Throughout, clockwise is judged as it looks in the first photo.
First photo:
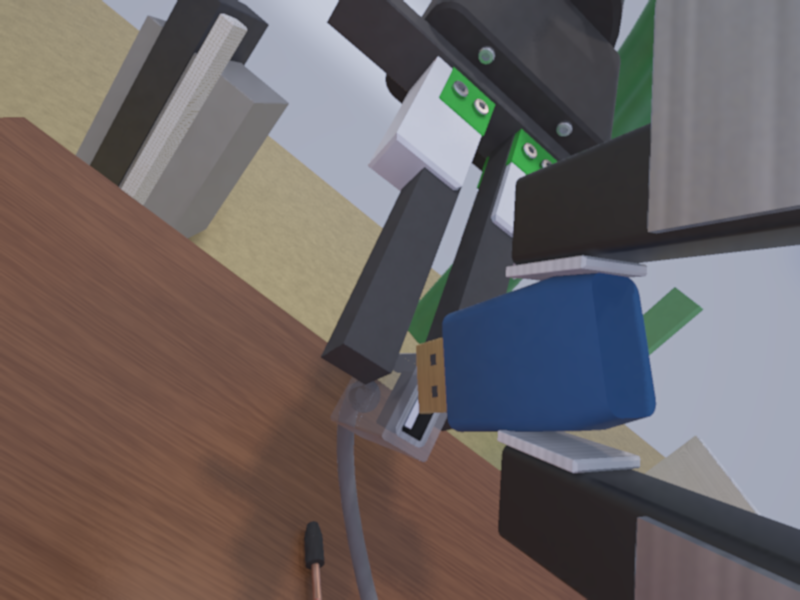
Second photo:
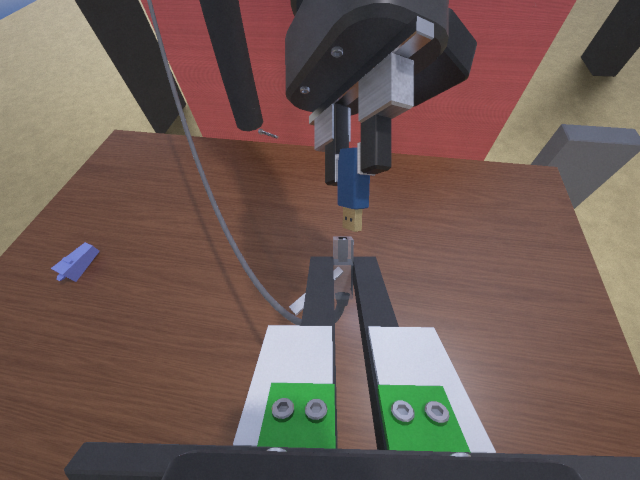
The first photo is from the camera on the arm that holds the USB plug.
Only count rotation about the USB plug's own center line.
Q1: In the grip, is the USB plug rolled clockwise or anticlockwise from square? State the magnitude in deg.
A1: clockwise, 1°
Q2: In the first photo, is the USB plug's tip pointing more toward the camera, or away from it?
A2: away
